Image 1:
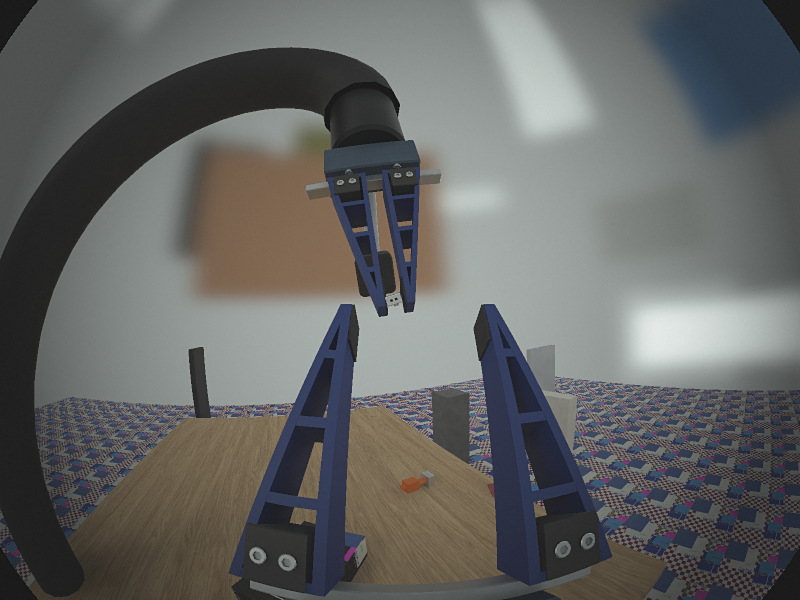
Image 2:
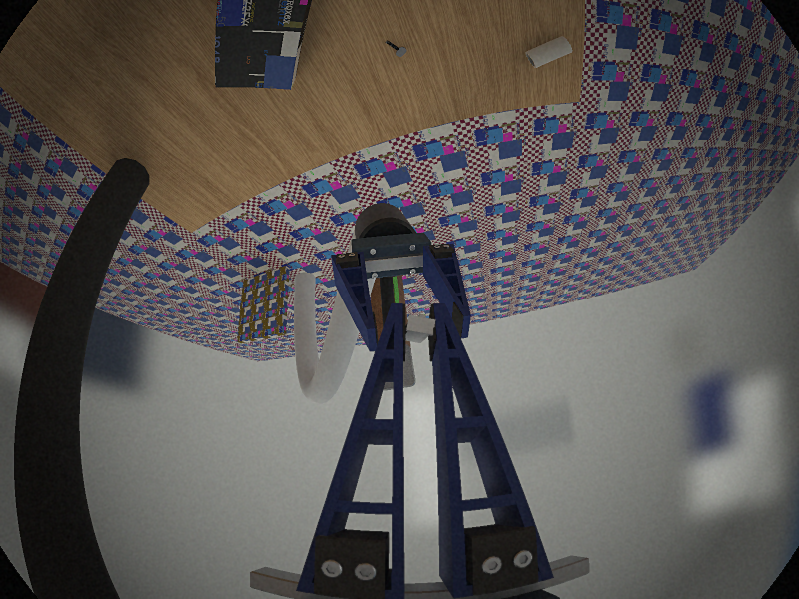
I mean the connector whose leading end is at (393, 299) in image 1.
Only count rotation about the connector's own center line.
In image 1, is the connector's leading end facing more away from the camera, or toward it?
toward
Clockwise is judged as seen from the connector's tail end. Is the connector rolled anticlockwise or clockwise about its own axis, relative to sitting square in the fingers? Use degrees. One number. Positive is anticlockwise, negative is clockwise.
-10
